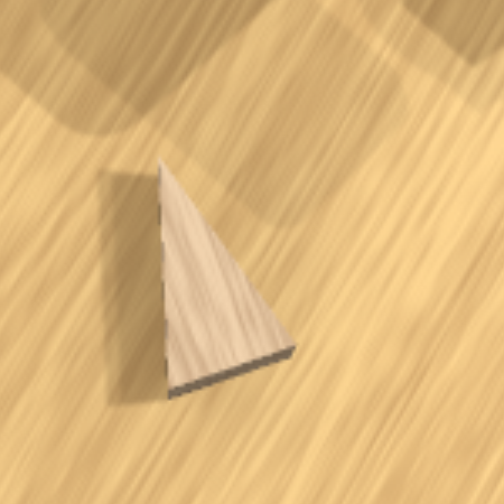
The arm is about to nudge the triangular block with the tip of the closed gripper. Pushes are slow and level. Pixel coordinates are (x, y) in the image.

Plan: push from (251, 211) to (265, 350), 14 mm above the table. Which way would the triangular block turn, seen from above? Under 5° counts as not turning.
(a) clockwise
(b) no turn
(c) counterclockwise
a
